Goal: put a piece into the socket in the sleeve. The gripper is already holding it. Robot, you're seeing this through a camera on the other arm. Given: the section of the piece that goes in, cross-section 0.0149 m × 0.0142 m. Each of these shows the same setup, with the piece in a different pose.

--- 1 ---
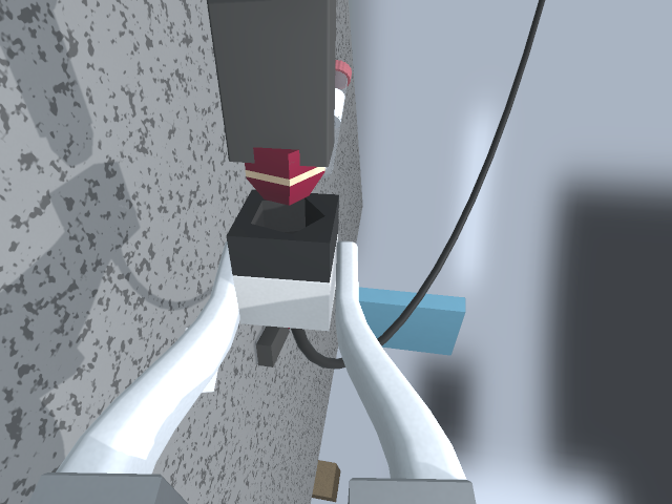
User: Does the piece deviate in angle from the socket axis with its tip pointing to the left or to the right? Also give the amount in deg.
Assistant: 0.0°
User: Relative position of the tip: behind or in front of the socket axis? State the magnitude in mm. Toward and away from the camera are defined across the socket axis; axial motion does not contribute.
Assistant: 0.1 mm in front
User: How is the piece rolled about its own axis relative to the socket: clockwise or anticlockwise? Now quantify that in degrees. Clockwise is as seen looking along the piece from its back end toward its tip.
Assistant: 0.0°
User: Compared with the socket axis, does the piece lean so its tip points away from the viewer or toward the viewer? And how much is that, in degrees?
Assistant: 0.1° toward

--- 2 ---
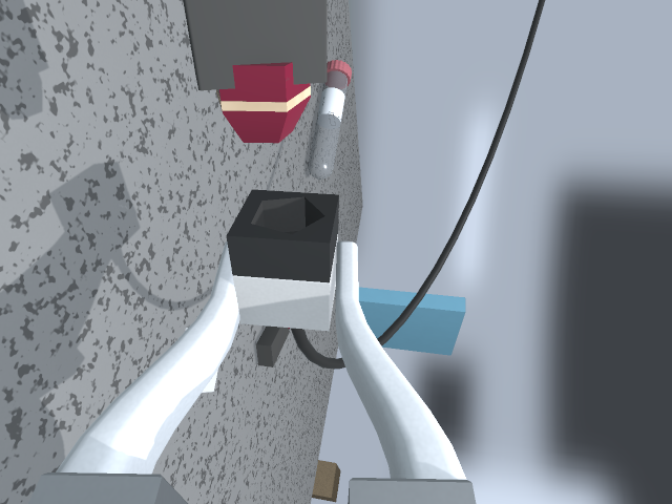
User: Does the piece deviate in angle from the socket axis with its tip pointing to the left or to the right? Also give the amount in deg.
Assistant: 0.1° right
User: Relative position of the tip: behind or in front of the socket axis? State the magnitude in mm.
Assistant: 8.8 mm in front
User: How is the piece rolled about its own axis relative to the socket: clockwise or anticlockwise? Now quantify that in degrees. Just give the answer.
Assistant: 23.1° anticlockwise
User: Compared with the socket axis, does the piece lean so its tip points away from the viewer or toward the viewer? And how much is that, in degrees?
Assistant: 0.1° toward

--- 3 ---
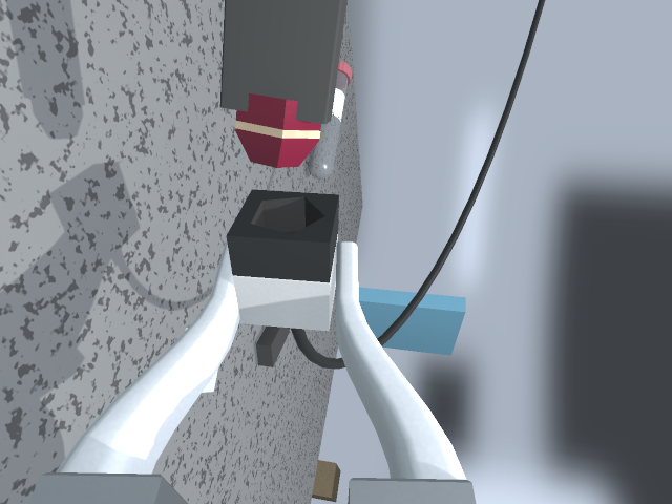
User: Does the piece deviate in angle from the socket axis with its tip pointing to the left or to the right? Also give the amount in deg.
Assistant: 9.2° left
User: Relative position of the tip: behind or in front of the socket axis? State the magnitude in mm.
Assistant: 1.7 mm in front
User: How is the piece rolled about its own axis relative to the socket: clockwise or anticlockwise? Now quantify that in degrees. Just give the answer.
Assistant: 0.0°
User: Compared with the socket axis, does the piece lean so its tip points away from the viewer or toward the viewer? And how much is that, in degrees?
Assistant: 13.1° toward

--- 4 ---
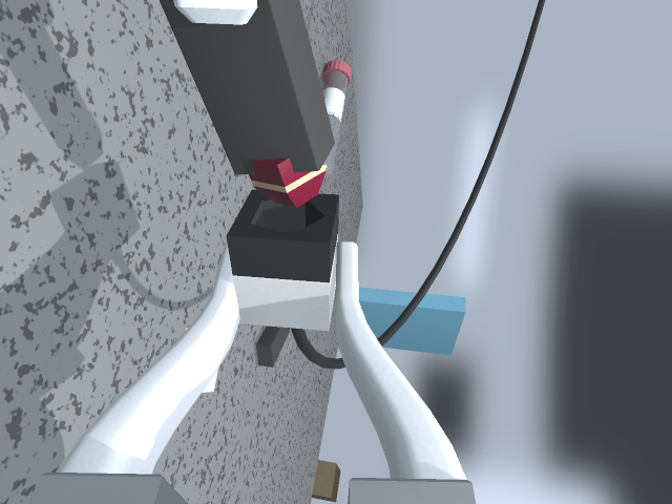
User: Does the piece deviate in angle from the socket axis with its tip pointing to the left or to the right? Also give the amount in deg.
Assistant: 14.2° right
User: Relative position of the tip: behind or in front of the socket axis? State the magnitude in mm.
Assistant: 3.2 mm behind
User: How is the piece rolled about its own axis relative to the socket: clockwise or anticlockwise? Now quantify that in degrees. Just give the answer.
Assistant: 11.6° clockwise
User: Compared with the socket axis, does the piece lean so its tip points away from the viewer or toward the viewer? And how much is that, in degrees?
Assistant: 3.2° away

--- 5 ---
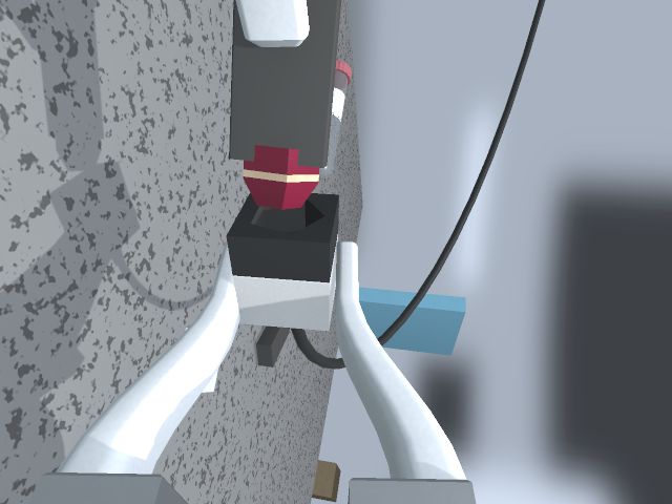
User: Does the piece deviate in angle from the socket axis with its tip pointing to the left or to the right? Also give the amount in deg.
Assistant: 7.2° left
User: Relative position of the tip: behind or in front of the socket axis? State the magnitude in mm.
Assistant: 0.4 mm behind
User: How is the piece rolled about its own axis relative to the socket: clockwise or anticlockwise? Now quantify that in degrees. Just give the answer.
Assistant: 3.0° anticlockwise
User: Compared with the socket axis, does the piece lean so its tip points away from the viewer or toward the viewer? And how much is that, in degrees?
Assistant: 20.2° toward

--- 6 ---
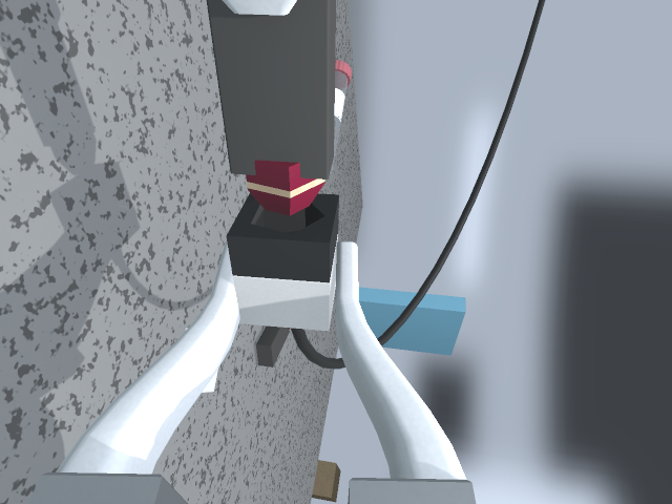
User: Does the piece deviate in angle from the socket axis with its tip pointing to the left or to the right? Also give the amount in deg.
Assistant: 0.0°
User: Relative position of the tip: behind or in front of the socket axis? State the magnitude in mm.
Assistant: 0.0 mm
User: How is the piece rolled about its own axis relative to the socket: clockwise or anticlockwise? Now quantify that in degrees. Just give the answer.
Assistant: 0.0°
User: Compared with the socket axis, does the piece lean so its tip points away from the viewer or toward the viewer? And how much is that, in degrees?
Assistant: 0.0°

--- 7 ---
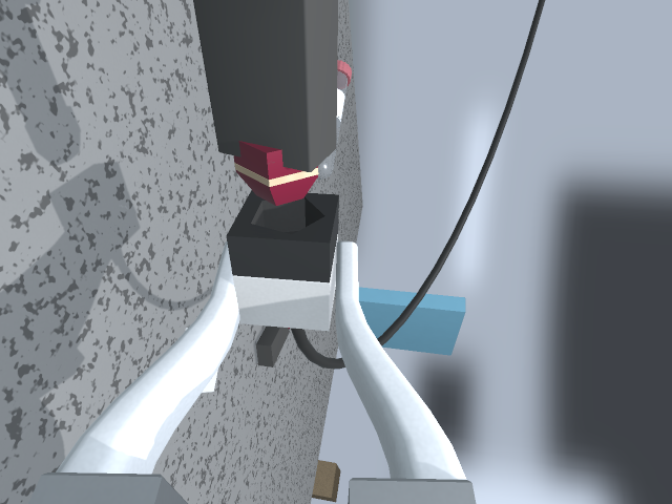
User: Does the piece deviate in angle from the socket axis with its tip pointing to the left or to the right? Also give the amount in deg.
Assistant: 0.6° right
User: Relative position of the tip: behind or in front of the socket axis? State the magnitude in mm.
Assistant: 4.1 mm in front
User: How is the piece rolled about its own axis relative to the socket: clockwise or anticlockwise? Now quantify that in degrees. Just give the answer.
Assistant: 18.4° clockwise
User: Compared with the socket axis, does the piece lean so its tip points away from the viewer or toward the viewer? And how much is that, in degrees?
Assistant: 2.1° away

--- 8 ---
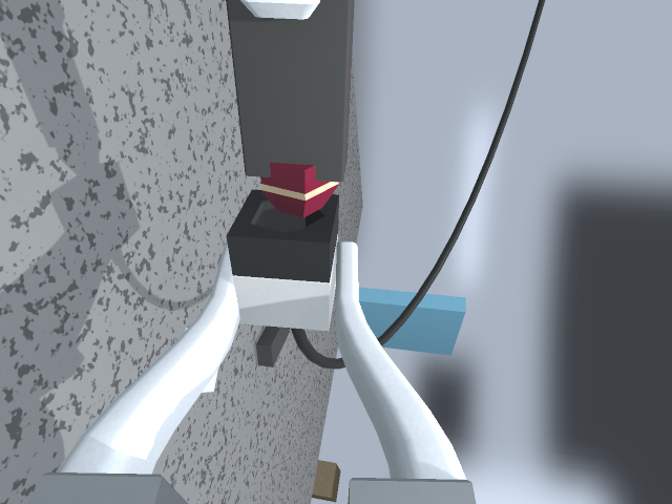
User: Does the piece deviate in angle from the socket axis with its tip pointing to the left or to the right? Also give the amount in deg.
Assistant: 0.5° left
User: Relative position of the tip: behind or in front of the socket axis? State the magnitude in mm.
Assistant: 0.5 mm in front
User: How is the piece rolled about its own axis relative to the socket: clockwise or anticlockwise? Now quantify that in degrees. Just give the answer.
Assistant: 0.2° anticlockwise
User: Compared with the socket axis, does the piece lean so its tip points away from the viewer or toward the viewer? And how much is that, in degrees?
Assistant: 0.7° away
